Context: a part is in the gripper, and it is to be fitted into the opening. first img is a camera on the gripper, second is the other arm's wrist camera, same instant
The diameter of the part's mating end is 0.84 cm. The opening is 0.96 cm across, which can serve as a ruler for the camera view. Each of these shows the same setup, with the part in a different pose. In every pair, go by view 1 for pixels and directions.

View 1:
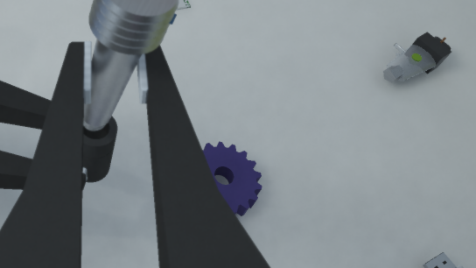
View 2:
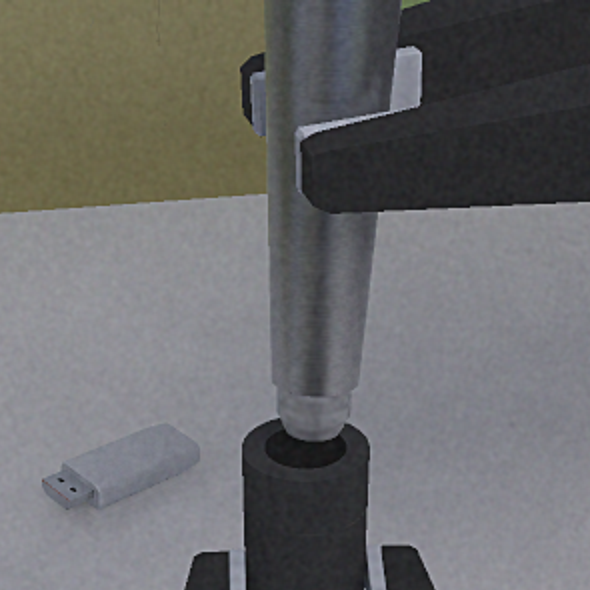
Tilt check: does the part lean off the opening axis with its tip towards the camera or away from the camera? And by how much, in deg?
3° away
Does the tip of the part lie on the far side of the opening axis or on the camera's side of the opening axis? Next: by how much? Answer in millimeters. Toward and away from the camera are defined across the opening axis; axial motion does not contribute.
0.6 mm to the camera's side
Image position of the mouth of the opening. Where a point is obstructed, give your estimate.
(95, 127)
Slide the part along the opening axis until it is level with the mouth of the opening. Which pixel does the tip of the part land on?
(91, 127)
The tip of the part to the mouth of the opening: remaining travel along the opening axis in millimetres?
2.8 mm

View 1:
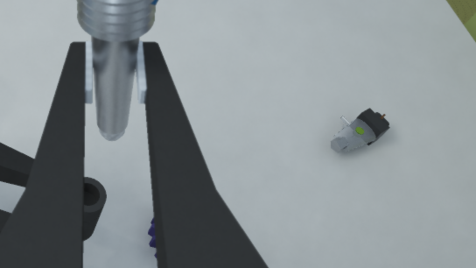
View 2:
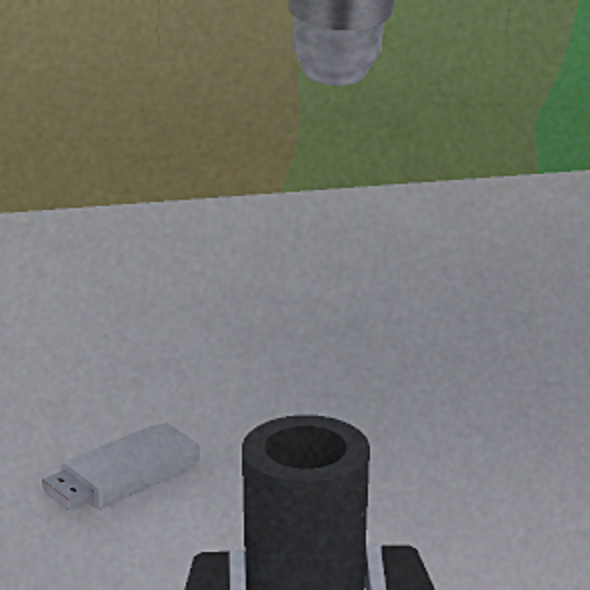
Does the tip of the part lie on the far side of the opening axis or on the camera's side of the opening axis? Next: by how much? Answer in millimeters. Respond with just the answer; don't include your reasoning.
2.5 mm to the camera's side
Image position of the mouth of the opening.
(87, 194)
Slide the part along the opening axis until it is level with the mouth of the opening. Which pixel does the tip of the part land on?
(87, 200)
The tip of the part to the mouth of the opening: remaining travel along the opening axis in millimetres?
41.8 mm
